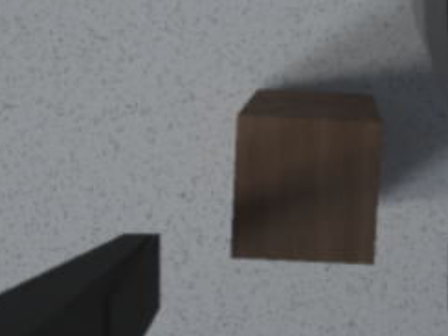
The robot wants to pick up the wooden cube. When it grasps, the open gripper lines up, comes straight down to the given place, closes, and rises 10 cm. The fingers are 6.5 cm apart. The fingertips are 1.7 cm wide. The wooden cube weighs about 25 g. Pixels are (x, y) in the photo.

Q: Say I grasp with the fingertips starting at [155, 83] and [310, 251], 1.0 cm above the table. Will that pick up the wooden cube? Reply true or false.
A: false
